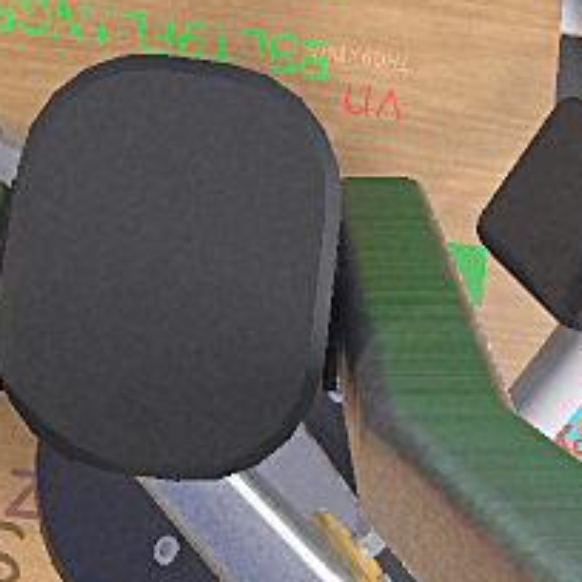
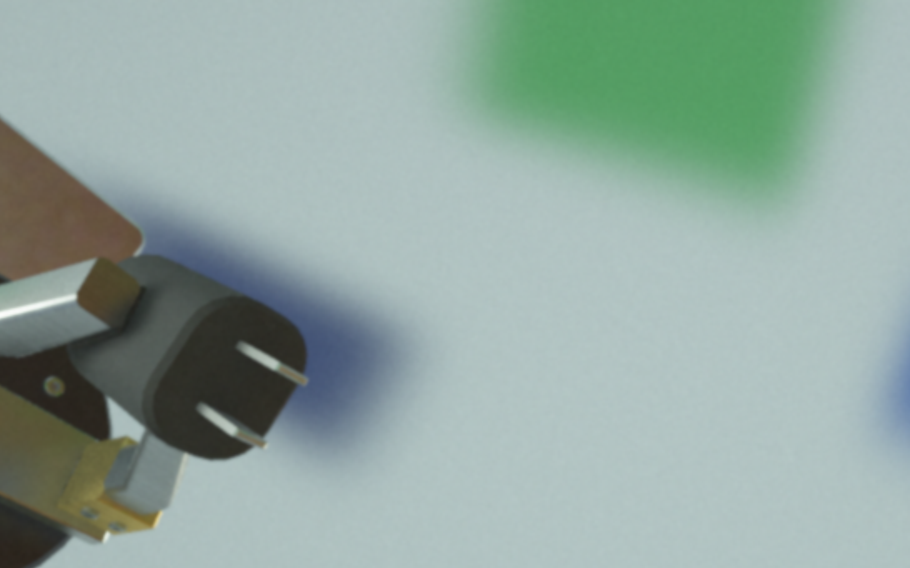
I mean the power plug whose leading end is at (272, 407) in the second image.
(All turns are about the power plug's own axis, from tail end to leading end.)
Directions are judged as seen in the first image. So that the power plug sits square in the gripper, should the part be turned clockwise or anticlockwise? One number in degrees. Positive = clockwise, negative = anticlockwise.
-8
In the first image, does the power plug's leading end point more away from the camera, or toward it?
away
